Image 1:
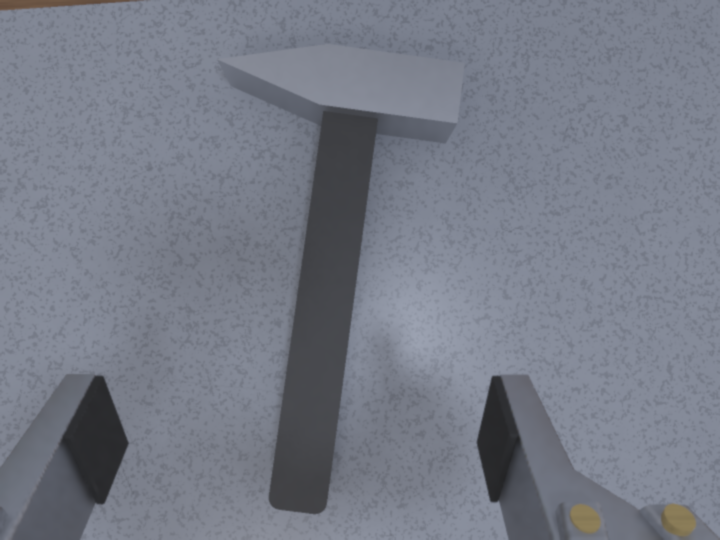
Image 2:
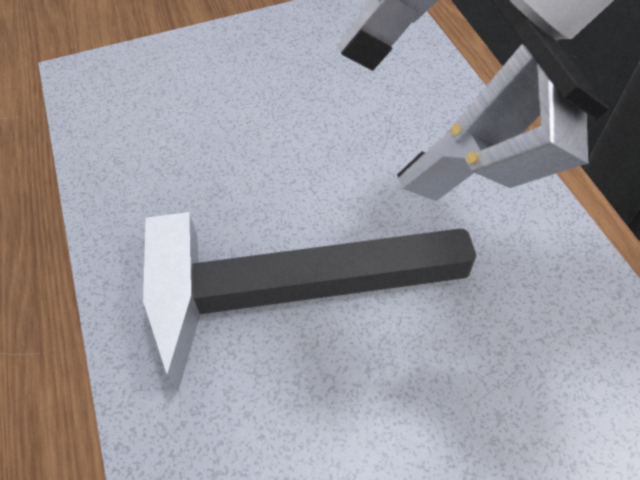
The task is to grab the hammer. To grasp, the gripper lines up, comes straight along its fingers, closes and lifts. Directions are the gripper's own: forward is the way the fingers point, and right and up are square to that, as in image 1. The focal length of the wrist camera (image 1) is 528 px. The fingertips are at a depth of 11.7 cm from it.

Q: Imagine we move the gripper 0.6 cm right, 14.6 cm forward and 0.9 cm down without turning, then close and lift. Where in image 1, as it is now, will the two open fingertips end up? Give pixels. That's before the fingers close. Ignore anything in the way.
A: [251, 167] and [428, 169]

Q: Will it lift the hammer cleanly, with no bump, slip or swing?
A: No
